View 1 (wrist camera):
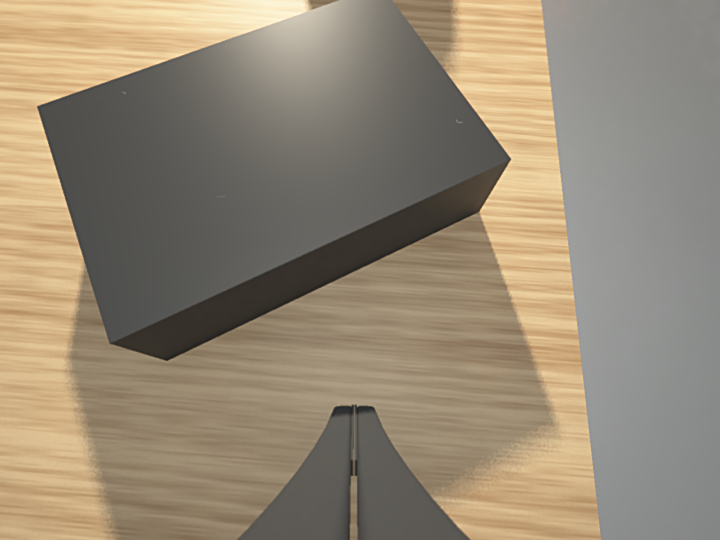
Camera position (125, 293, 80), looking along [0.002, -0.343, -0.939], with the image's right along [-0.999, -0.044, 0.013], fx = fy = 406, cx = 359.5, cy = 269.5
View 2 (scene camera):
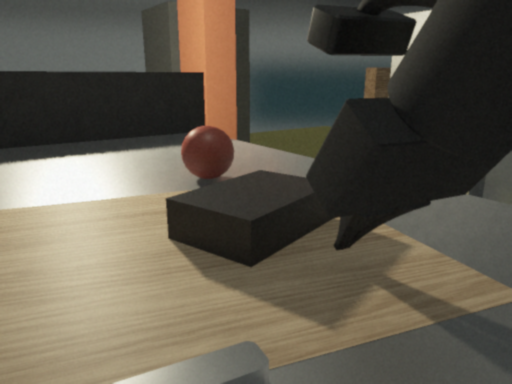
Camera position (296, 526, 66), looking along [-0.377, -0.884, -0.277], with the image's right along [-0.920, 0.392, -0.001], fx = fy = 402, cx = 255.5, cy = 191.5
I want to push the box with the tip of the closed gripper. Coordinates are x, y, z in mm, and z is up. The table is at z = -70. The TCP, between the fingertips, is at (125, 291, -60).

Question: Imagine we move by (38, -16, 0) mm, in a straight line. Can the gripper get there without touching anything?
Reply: Yes.
